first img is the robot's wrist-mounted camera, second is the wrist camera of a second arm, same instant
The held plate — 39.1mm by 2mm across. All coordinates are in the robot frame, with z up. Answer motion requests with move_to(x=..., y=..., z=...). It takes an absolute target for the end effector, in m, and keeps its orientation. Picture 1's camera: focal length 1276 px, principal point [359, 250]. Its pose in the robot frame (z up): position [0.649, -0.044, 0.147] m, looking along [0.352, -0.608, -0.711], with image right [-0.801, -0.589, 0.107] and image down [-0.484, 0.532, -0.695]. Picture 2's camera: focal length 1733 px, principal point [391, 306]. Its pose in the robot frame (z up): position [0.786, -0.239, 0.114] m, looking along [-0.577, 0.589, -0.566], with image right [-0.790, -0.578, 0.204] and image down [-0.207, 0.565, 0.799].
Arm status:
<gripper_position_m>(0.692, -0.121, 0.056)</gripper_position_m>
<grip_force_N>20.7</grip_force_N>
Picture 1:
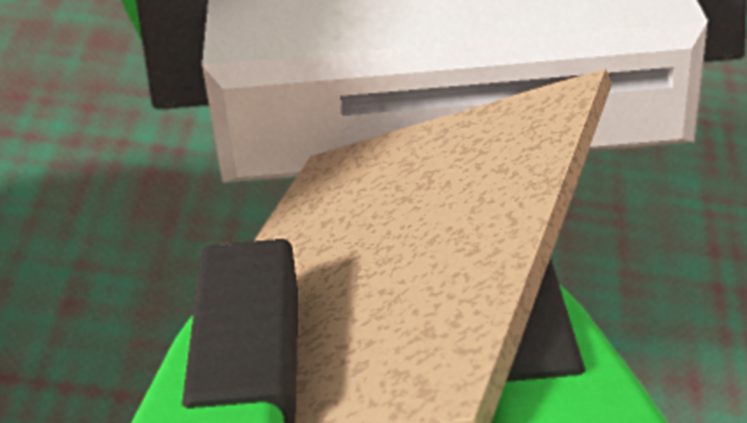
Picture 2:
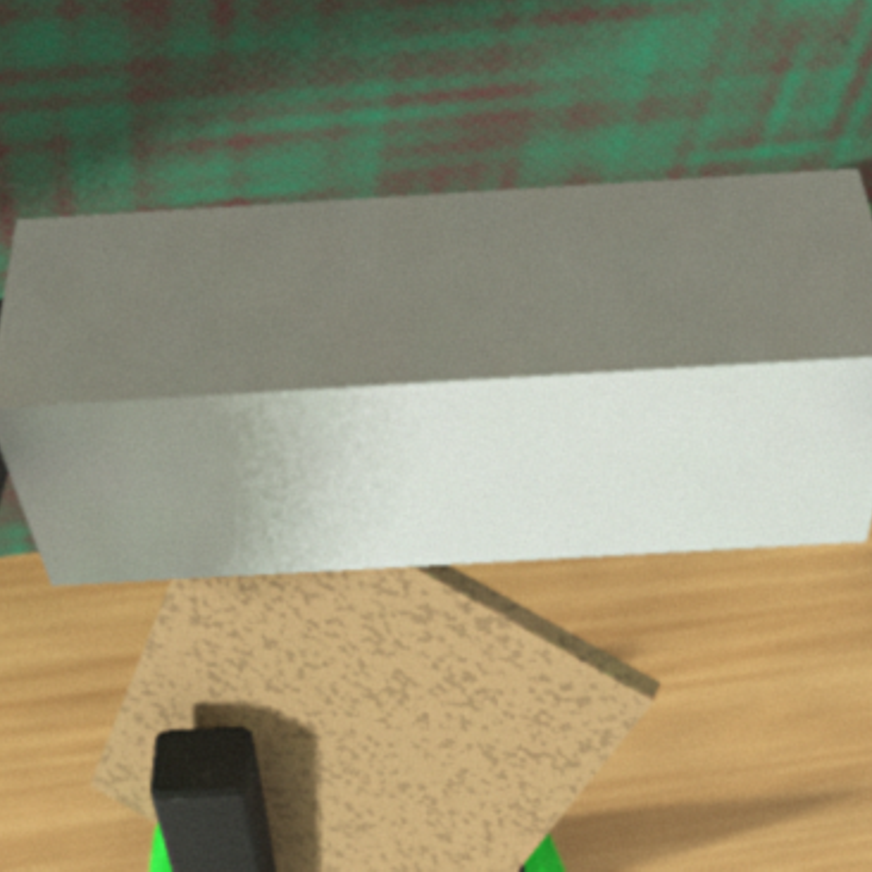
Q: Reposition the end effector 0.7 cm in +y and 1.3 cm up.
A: move_to(x=0.692, y=-0.114, z=0.069)

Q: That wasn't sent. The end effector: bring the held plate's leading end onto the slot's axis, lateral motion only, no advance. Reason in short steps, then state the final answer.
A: Now at (0.692, -0.121, 0.056)
Move by (-0.006, -0.005, 0.001)
x: 0.692 - 0.006 = 0.686
y: -0.121 - 0.005 = -0.126
z: 0.056 + 0.001 = 0.057
Answer: move_to(x=0.686, y=-0.126, z=0.057)
